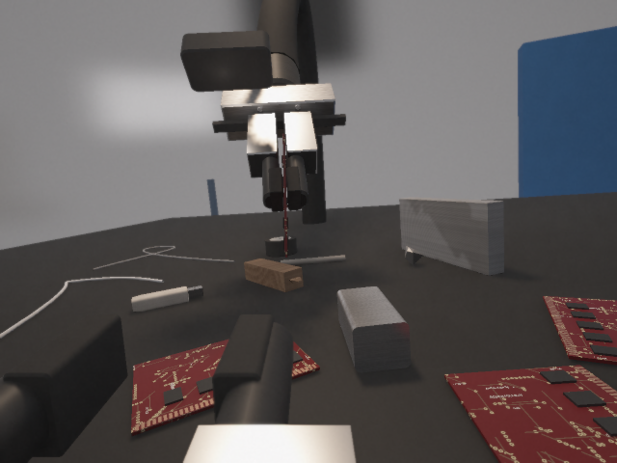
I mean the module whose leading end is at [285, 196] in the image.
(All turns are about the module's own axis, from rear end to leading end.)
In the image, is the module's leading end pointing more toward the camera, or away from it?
Toward
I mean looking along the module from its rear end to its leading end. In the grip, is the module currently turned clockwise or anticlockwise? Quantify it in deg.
3 degrees anticlockwise
